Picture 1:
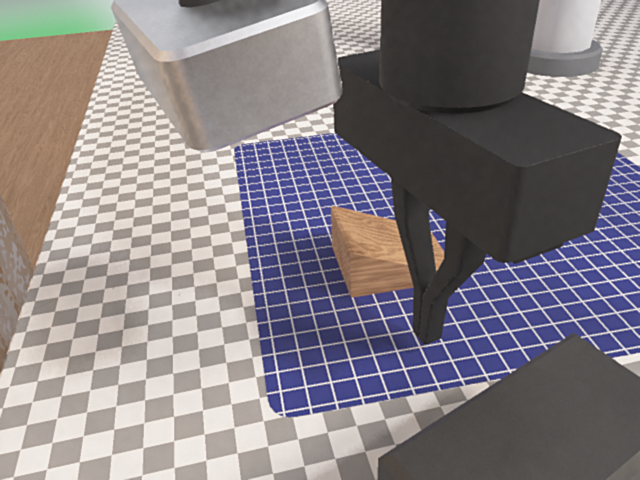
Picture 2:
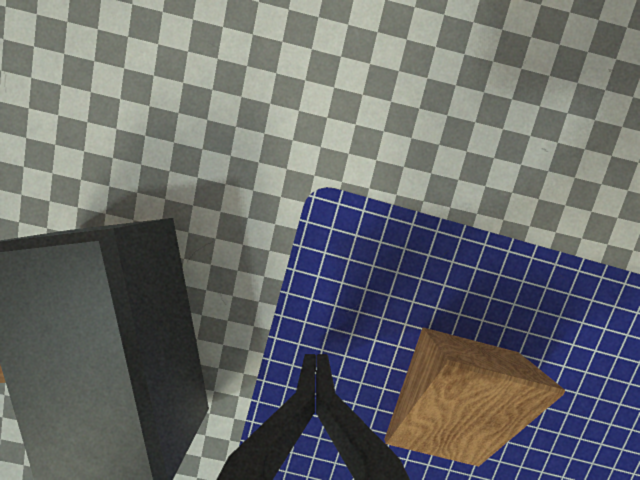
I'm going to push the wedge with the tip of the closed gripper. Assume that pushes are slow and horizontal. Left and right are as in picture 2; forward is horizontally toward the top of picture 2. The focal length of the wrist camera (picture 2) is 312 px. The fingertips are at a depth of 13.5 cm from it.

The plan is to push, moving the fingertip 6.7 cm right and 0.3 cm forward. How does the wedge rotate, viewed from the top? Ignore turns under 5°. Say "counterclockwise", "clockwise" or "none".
clockwise

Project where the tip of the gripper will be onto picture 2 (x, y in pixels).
[470, 357]

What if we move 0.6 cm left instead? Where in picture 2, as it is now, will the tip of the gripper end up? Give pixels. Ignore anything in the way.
[302, 364]
